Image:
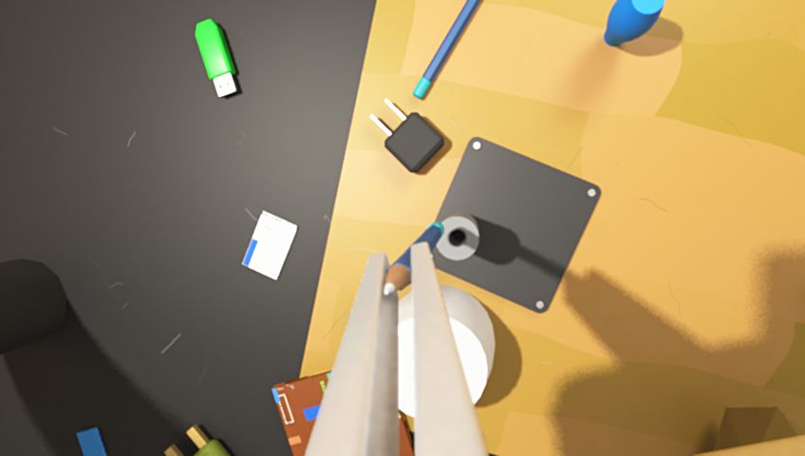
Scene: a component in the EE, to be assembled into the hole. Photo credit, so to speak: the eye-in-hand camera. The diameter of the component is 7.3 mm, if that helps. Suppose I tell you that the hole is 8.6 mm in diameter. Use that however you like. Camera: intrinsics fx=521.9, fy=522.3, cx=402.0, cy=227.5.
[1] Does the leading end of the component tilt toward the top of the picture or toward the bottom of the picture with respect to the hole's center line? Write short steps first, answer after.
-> Leading end at (436, 229)
50 mm back along its center line: (424, 245)
If it were straight, that would be at (426, 238)
The difference has a component of 6.3 px toward the bottom of the picture
At about 2.79 px/mm, that's 6.3 / 2.79 = 2.3 mm
Its rear end leans asin(2.3 / 50) = 3° that way, so its leading end points toward the top of the picture
=> up

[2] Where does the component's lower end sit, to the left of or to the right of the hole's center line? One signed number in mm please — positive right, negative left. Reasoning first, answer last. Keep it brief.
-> Leading end at (436, 229), hole at (456, 238)
Gap along the axis ≈ 24.6 mm
Pushed straight in, it lands at (440, 226)
Its miss has a component of 16.9 px left
Scale that way ≈ 2.02 px/mm
Offset = 16.9 / 2.02 = 8.4 mm
=> -8.4

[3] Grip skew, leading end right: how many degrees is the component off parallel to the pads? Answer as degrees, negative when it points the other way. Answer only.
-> +5

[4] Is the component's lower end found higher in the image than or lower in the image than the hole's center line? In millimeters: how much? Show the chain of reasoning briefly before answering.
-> Leading end at (436, 229), hole at (456, 238)
Gap along the axis ≈ 24.6 mm
Pushed straight in, it lands at (440, 226)
Its miss has a component of 12.0 px toward the top of the picture
Scale that way ≈ 2.01 px/mm
Offset = 12.0 / 2.01 = 6.0 mm
=> 6.0 mm higher
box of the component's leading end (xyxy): [430, 223, 442, 235]
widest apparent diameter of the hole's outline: 17 px
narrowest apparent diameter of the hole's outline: 17 px
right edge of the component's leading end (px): (442, 229)
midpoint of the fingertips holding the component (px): (404, 271)
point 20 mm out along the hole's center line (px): (455, 242)
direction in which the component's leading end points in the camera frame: [0.15, -0.11, 0.98]
